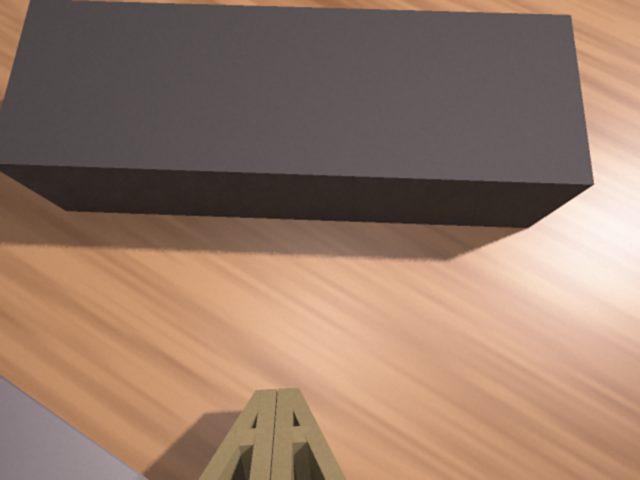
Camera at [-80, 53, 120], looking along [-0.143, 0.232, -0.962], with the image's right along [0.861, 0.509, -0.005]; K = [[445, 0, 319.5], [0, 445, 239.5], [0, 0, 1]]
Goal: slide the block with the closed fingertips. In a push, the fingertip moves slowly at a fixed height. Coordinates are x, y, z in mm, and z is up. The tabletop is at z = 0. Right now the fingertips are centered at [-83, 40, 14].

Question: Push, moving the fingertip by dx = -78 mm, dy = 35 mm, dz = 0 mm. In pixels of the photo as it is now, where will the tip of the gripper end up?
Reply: [101, 129]

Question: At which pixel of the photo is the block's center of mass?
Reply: [296, 121]

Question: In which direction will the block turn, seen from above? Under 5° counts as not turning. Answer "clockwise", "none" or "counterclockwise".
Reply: clockwise
